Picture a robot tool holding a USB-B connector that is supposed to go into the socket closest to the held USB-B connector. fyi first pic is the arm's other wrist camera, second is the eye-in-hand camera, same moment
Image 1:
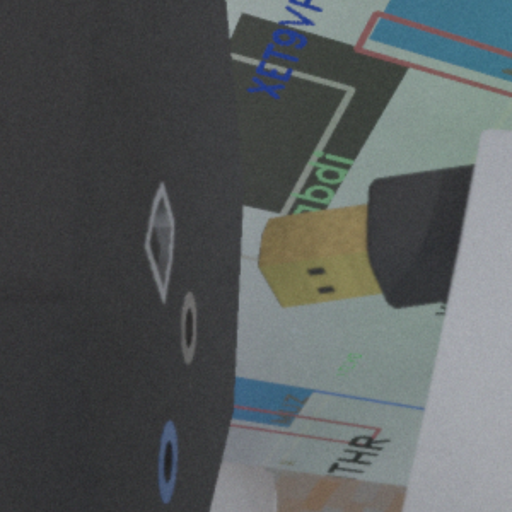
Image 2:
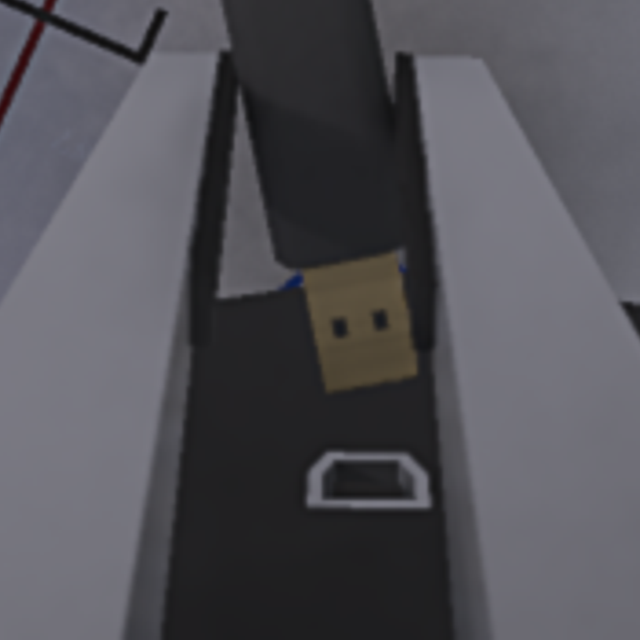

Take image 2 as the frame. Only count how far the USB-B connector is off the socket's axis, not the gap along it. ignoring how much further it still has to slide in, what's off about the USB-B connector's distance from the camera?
it's too close

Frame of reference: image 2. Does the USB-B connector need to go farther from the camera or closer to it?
Farther from the camera, by 3.3 mm.

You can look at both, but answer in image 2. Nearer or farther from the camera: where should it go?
farther

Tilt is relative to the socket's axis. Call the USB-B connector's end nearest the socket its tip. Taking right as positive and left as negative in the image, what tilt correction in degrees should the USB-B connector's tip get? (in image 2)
-11.9°

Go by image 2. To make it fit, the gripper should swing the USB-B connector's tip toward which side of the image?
Left
